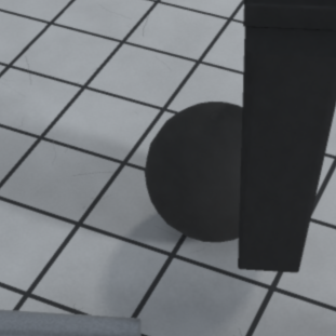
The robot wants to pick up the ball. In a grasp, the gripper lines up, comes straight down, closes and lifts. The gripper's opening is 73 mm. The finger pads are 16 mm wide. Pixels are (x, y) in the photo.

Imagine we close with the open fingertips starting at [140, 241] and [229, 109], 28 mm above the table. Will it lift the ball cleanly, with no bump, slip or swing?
Yes
